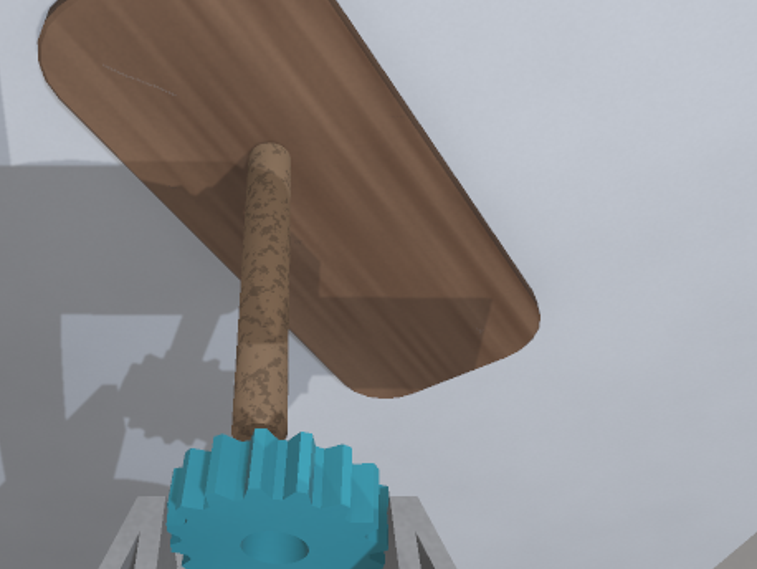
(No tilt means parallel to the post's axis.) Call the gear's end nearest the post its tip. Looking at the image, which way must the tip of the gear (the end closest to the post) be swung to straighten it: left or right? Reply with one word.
left
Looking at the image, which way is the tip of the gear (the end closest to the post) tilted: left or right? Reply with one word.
right
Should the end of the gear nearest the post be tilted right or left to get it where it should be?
left
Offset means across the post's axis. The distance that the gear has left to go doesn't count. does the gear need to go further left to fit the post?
yes
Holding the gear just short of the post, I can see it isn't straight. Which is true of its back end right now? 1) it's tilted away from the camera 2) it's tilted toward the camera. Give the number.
1
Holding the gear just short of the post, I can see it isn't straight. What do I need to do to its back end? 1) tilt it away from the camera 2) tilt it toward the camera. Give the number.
2
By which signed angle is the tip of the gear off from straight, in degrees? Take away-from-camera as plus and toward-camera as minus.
-2°
